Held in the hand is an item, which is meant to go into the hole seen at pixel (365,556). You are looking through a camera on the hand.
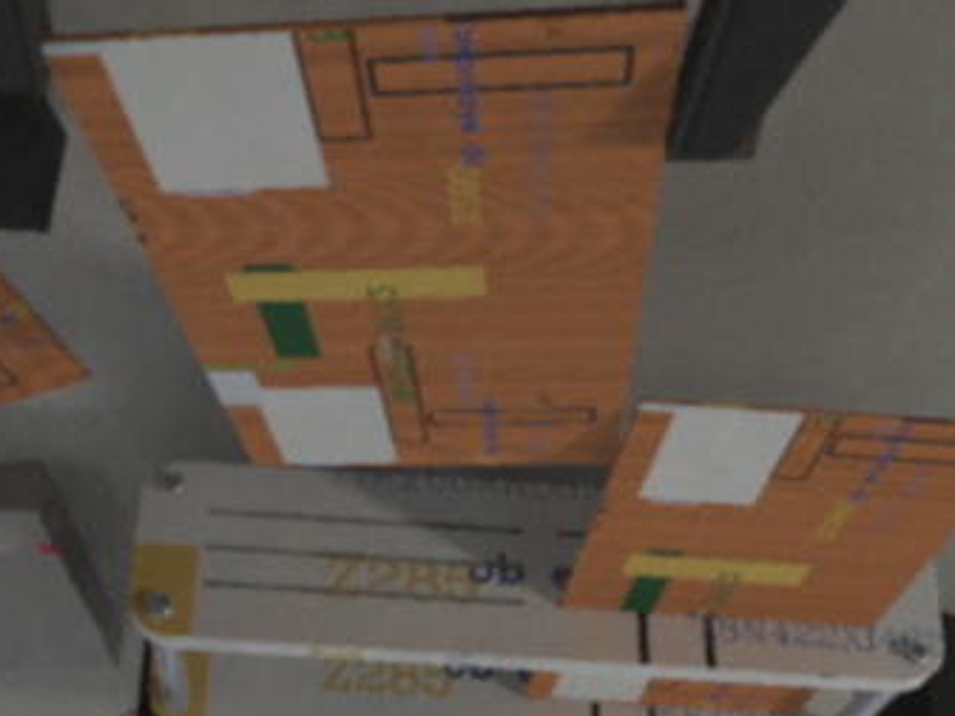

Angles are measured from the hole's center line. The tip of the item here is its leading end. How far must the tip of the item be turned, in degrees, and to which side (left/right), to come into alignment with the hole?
9 degrees, left
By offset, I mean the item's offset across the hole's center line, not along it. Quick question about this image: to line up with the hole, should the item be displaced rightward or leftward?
It should be displaced leftward.
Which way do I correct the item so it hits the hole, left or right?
left
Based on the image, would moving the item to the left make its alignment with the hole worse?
No
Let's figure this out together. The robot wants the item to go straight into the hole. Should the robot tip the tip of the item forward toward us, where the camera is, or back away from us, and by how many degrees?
Forward toward us, 14 degrees.
